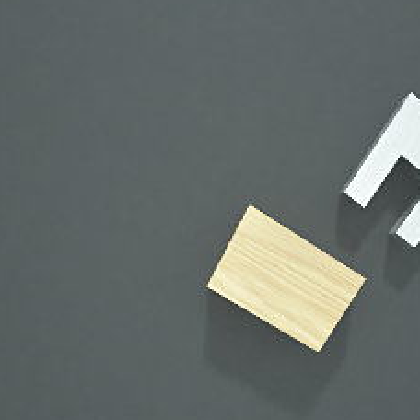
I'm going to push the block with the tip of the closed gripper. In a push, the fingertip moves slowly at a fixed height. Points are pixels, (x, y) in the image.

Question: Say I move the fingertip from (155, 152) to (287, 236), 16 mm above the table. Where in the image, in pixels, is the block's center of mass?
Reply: (283, 281)

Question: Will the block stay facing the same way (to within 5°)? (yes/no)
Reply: no
